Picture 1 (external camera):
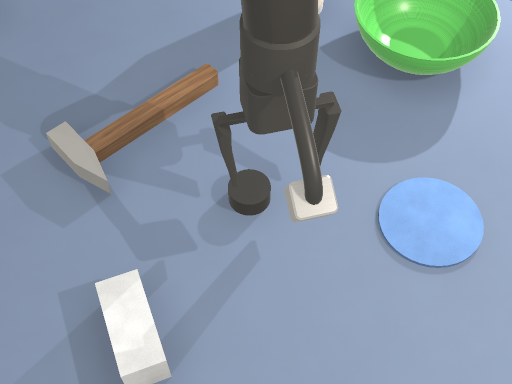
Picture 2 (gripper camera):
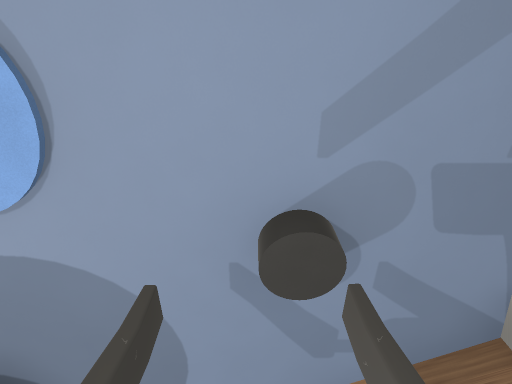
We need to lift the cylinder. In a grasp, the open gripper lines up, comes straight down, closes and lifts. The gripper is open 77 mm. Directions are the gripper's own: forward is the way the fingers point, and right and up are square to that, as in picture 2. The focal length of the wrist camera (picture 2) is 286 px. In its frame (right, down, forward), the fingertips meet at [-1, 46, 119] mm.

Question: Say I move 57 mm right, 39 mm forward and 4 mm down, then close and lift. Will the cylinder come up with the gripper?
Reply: No

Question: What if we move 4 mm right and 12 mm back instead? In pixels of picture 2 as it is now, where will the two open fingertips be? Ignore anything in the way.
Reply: [162, 327] and [364, 325]

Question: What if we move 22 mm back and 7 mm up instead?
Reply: [138, 339] and [365, 337]

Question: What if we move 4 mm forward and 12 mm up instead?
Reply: [158, 274] and [346, 273]

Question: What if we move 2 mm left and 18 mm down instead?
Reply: [160, 331] and [333, 330]

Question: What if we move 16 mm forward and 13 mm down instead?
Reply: [173, 294] and [331, 293]

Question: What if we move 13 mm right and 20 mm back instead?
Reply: [180, 348] and [397, 346]
